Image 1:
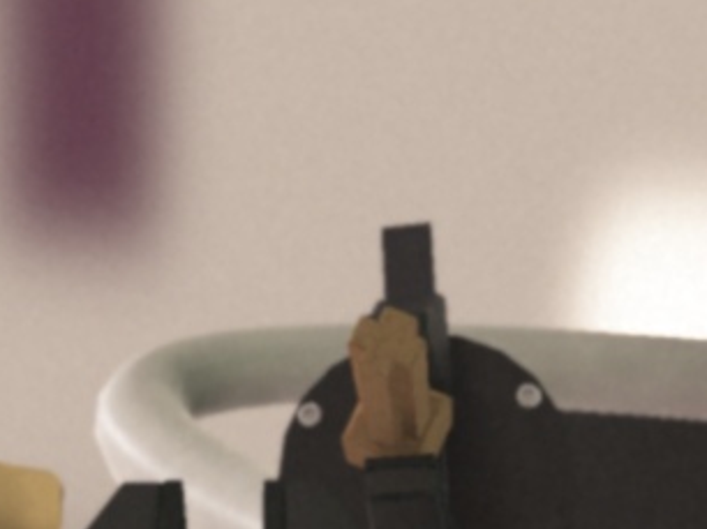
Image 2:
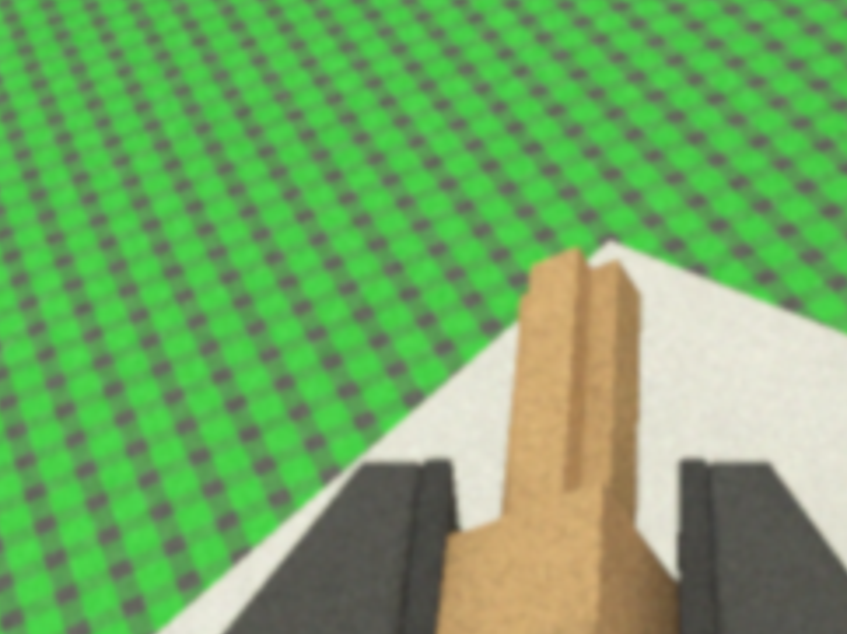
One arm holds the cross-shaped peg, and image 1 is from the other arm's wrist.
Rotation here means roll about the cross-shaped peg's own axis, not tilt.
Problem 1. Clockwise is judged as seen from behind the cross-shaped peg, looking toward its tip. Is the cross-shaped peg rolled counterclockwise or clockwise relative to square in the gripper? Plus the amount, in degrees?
counterclockwise, 27°
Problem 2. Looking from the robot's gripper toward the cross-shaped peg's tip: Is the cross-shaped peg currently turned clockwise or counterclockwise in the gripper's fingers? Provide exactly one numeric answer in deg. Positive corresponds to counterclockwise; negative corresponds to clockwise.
27
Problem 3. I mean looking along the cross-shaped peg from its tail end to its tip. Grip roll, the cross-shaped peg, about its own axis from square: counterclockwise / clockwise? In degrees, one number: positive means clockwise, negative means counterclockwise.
-27
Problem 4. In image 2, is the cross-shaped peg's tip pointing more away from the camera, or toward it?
away
